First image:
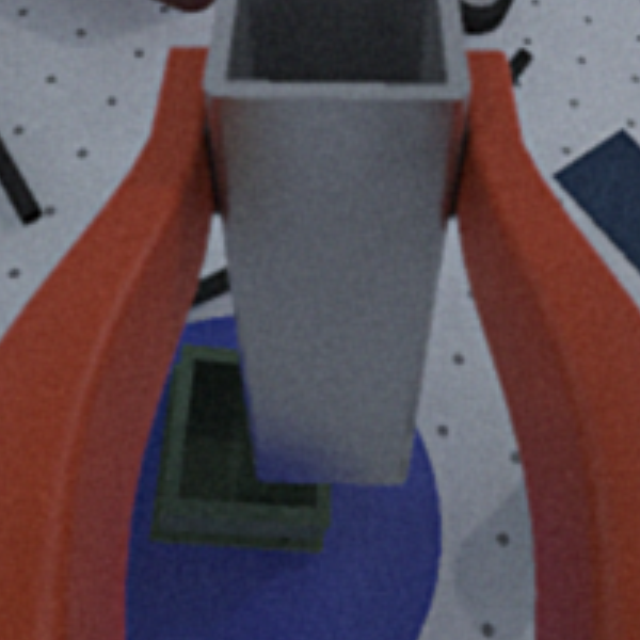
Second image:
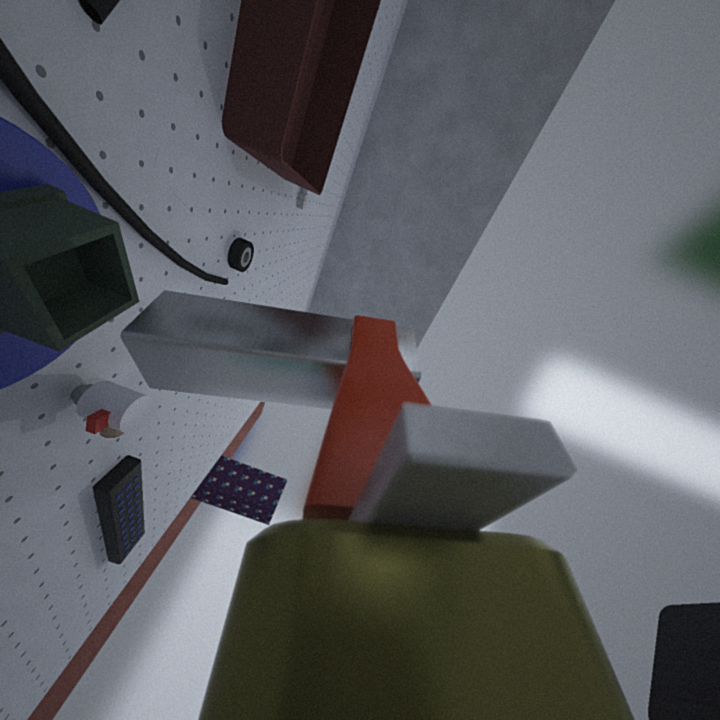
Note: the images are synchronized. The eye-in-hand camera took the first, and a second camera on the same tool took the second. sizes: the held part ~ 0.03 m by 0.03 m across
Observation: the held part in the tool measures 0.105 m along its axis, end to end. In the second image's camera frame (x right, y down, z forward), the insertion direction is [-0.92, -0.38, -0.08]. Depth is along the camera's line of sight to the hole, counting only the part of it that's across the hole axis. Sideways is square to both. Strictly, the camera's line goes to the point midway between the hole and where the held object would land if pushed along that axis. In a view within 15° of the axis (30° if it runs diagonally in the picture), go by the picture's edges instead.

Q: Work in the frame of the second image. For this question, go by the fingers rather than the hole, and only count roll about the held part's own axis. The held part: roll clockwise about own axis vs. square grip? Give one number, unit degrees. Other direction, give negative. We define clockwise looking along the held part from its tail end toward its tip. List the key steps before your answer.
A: Across its tip, its midline runs from [136, 365] to [177, 317]
Square in the fingers, that would run from [136, 365] to [177, 317]
So it's rolled about 0°
Answer: 0
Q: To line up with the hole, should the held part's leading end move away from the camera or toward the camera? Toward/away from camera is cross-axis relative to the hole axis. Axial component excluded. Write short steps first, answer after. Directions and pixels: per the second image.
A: The second image: tip at [158, 339], hole at [89, 286]
The first image: tip at [331, 409], hole at [253, 431]
Let g be the gap along the axis, d the offset away from the second image's camera, and s the offset downward in the second image
s ≈ 9.0 mm
In the second image it looks 25.0 mm out along the axis: 0.76 g + 0.65 d - 0.03 s = 25.0
In the first image it looks 9.7 mm out along the axis: 0.25 g + 0.8 d - 0.55 s = 9.7
Solving: g = 24.0 mm, d = 10.8 mm
Answer: toward
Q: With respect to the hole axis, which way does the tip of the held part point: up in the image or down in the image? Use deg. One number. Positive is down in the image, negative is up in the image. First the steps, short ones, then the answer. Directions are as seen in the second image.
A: Tip at [158, 339]
50 mm back along its center line: [282, 356]
If it were straight, that would be at [274, 384]
The difference has a component of 29.7 px up in the image
At about 2.38 px/mm, that's 29.7 / 2.38 = 12.5 mm
Its tail end leans asin(12.5 / 50) = 14° that way, so its tip points down in the image
Answer: 14
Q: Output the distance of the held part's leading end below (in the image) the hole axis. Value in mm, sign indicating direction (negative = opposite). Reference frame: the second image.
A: 9.0
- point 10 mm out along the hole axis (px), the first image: [257, 419]
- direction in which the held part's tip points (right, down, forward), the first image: [0.00, 0.72, 0.70]
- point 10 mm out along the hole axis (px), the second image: [116, 297]
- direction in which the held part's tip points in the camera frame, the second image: [-0.99, -0.14, -0.10]
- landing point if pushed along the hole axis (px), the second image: [99, 316]
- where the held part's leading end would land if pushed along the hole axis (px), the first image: [313, 437]
